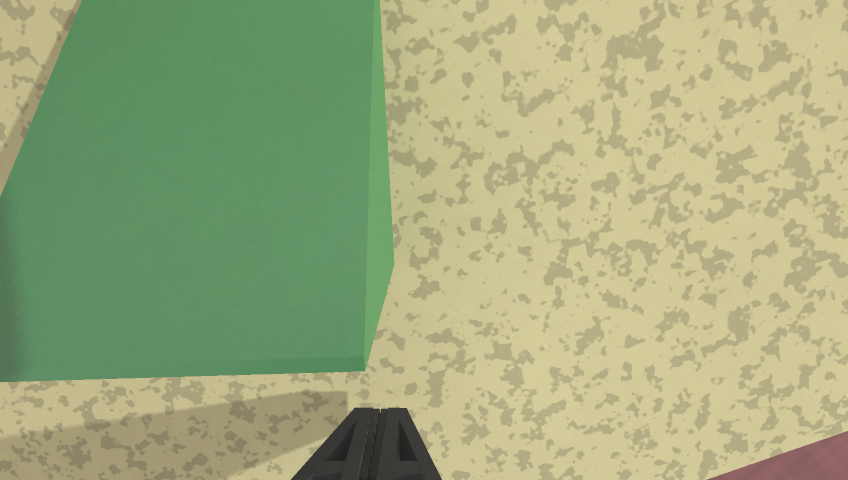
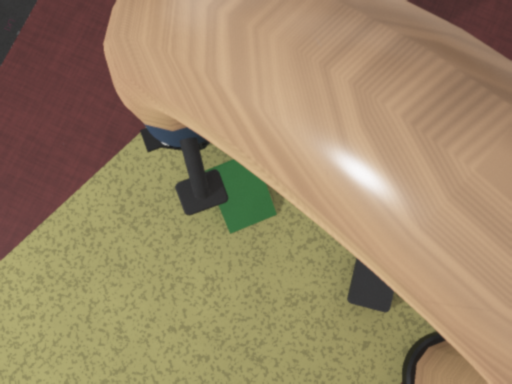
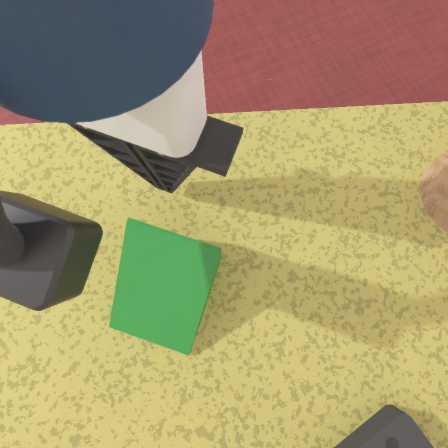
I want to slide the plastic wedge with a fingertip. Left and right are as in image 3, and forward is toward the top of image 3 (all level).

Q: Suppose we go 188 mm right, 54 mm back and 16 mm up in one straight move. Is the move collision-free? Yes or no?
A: Yes
